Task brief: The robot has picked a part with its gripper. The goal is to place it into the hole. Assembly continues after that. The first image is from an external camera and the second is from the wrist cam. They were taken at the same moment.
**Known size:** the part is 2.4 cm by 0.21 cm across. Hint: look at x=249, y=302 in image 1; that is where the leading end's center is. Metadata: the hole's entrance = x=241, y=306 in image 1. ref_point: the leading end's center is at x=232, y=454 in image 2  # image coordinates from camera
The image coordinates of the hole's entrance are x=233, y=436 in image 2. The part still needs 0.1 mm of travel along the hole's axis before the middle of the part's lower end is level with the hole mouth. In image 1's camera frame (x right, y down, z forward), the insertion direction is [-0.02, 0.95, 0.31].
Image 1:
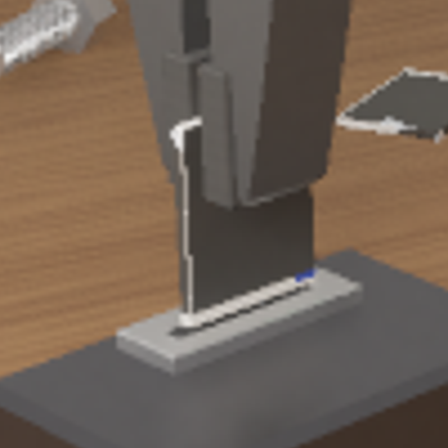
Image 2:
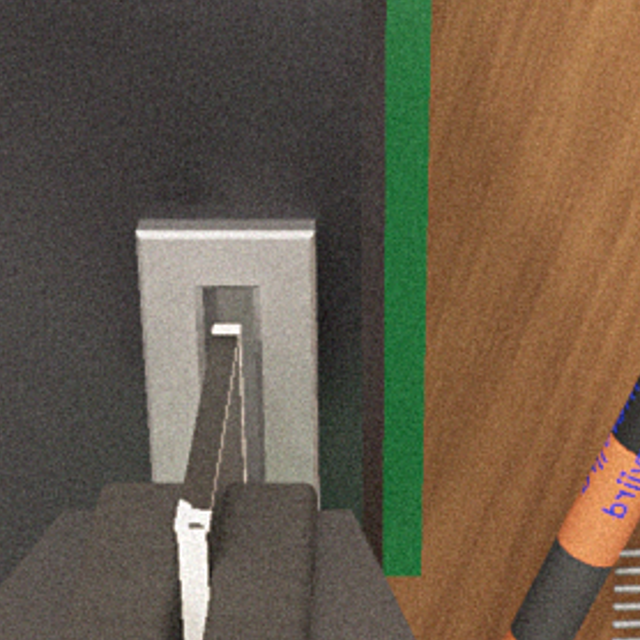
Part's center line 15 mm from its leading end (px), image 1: x=245, y=212
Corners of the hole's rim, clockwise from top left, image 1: x=163, y=329, x=299, y=277, x=316, y=285, x=180, y=336
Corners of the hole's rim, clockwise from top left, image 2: x=201, y=292, x=252, y=292, x=262, y=568, x=215, y=568
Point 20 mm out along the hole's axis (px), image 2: x=214, y=563
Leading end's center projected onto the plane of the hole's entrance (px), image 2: x=232, y=453
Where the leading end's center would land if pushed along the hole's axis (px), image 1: x=250, y=303
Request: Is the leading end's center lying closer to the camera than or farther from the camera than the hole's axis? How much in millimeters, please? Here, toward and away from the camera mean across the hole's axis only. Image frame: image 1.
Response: Farther, 0.9 mm
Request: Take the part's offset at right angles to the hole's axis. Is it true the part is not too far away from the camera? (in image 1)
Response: No
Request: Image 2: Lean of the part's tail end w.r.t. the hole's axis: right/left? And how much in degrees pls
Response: 0°
